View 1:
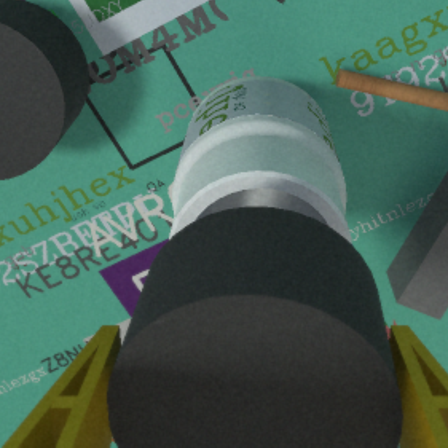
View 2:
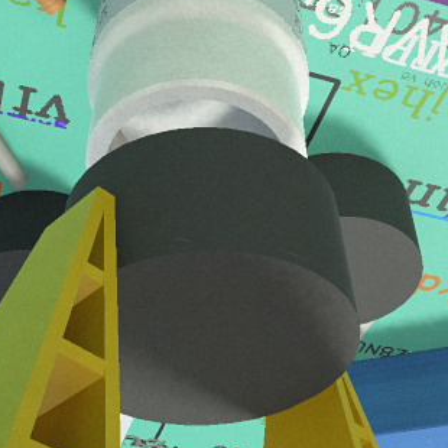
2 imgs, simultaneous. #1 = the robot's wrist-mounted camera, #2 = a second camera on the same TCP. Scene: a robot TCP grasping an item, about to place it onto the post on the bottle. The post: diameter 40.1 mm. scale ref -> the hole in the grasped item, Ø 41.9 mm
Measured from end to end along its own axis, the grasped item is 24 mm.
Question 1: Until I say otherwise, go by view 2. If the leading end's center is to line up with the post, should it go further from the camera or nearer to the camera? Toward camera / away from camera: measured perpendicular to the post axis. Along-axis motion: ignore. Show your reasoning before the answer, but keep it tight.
View 2: leading end at (201, 227), post at (196, 171)
View 1: leading end at (260, 309), post at (260, 256)
Let g be the gap along the axis, d the offset away from view 2's camera, and s the offset to the right in view 2
s ≈ 1.1 mm
In view 2 it looks 9.4 mm out along the axis: 0.68 g + 0.74 d = 9.4
In view 1 it looks 9.8 mm out along the axis: 0.58 g - 0.6 d + 0.55 s = 9.8
Solving: g = 14.9 mm, d = -1.0 mm
Answer: Further
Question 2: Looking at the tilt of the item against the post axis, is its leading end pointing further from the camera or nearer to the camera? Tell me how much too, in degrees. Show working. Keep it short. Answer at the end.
Leading end at (201, 227)
20 mm back along its center line: (205, 326)
If it were straight, that would be at (199, 323)
The difference has a component of 3.0 px further from the camera
At about 4.03 px/mm, that's 3.0 / 4.03 = 0.7 mm
Its tail end leans asin(0.7 / 20) = 2° that way, so its leading end points nearer to the camera
Answer: Nearer, 2°
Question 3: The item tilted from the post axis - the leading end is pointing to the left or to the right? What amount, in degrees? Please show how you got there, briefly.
Leading end at (201, 227)
20 mm back along its center line: (205, 326)
If it were straight, that would be at (199, 323)
The difference has a component of 5.9 px to the right
At about 6.62 px/mm, that's 5.9 / 6.62 = 0.9 mm
Its tail end leans asin(0.9 / 20) = 3° that way, so its leading end points to the left
Answer: Left, 3°
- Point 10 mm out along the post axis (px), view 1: (260, 286)
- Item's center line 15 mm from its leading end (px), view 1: (255, 371)
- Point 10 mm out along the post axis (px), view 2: (195, 210)
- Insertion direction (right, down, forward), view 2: [0.00, -0.70, 0.71]
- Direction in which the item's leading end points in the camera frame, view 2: [-0.04, -0.73, 0.68]
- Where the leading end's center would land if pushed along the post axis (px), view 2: (202, 167)
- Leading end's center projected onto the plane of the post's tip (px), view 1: (259, 262)
